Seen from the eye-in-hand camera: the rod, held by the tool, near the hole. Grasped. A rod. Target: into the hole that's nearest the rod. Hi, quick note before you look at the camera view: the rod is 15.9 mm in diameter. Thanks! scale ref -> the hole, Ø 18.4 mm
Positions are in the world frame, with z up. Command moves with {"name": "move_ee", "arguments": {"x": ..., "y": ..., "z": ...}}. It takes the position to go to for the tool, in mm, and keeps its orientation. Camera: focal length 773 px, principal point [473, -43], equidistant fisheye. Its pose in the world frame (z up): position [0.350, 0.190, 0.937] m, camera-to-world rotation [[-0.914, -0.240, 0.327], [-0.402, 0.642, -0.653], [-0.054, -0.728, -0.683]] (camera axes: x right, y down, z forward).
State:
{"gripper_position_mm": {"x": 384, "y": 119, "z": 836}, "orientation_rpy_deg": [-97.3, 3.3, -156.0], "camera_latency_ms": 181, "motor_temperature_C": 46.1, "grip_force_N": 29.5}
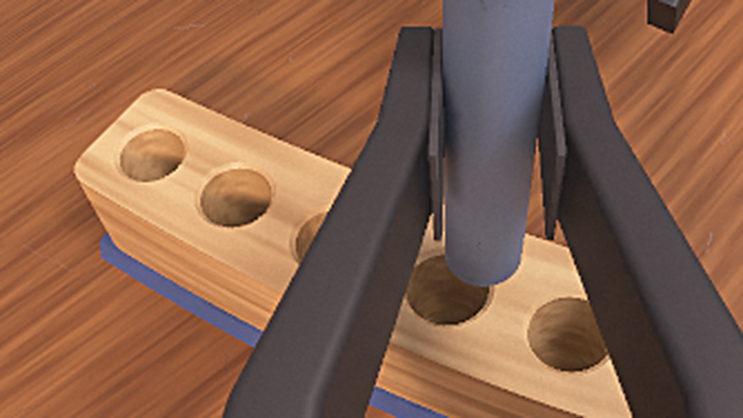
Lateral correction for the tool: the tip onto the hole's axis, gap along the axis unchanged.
{"name": "move_ee", "arguments": {"x": 391, "y": 122, "z": 836}}

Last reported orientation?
[-97.3, 3.3, -156.0]
